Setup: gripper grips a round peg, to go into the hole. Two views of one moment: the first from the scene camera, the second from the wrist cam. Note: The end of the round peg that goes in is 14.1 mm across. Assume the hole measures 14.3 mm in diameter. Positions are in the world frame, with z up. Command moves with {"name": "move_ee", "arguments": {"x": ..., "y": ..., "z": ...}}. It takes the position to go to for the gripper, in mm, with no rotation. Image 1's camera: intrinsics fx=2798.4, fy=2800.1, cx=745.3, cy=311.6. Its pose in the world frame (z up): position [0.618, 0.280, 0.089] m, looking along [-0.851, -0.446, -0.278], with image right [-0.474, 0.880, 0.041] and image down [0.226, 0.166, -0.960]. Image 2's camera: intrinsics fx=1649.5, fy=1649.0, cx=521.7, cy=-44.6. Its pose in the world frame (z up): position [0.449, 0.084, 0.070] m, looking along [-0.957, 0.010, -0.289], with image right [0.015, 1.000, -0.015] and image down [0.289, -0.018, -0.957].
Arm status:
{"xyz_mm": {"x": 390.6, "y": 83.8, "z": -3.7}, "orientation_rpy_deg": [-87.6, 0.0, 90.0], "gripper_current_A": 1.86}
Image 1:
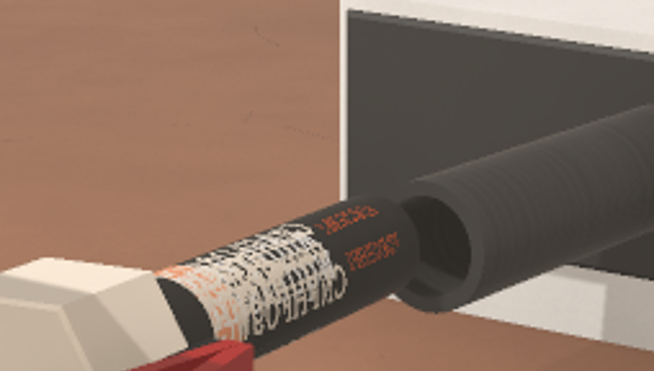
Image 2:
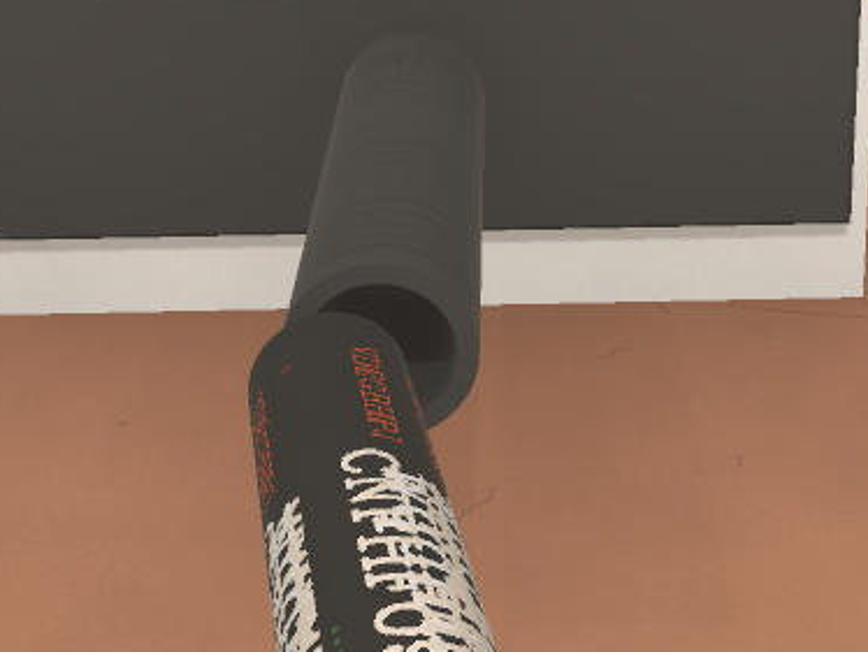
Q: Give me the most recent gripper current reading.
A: 1.86 A
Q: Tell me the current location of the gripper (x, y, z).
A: {"x": 390.6, "y": 83.8, "z": -3.7}
